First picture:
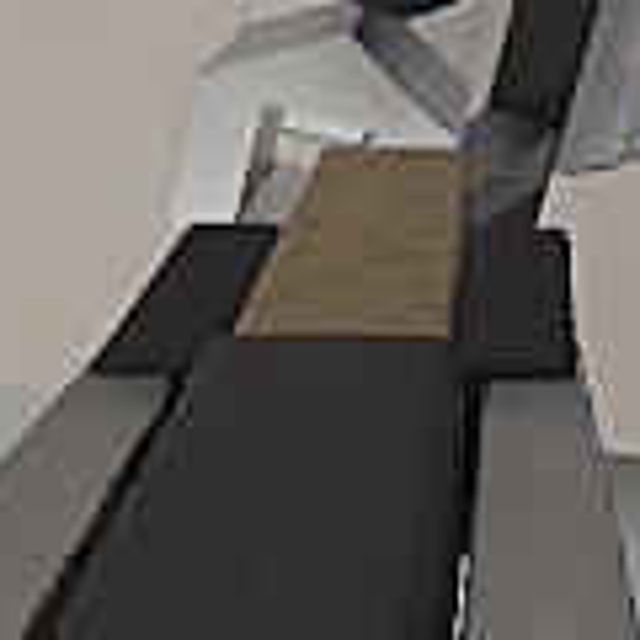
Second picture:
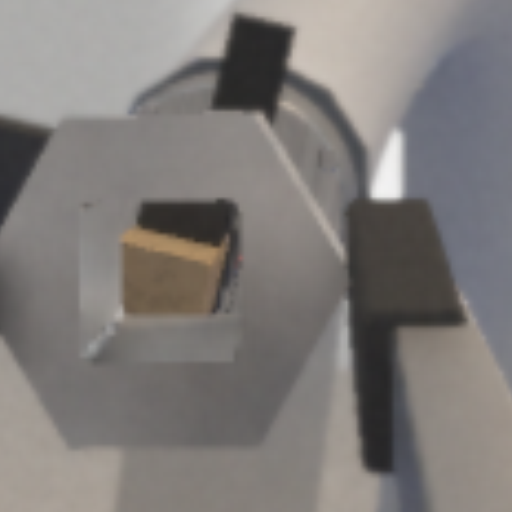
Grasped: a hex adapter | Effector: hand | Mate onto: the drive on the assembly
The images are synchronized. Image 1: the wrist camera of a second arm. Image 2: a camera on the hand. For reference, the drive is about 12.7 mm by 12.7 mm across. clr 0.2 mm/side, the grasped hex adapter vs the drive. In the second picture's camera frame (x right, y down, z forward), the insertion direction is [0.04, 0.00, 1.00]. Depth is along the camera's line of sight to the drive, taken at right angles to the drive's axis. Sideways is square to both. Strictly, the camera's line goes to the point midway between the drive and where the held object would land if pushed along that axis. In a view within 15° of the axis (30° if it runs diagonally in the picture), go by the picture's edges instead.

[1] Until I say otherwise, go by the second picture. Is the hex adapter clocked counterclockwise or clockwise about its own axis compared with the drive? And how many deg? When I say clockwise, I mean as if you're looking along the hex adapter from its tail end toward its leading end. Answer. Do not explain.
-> counterclockwise, 14.7°
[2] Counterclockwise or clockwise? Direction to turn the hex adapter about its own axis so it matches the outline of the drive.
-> clockwise
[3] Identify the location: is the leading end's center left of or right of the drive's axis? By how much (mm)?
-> right, 6.9 mm
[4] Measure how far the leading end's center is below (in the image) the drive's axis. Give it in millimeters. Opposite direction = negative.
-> -9.4
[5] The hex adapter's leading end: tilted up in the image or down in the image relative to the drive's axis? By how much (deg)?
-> 0.0°
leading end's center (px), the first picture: [311, 181]
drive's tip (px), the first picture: [396, 220]
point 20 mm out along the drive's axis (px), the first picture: [412, 162]
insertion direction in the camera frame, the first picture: [0.00, 0.21, -0.98]
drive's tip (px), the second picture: [148, 303]
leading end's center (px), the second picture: [186, 249]
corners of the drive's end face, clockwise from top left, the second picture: [109, 239], [212, 264], [187, 367], [85, 341]
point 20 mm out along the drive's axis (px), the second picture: [129, 328]
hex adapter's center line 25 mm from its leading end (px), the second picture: [163, 277]
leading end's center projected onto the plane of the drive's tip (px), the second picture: [205, 225]
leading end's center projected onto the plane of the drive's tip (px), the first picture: [268, 271]
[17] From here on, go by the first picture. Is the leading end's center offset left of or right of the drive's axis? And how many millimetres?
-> left, 8.4 mm
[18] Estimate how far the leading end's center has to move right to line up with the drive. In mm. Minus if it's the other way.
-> 8.4
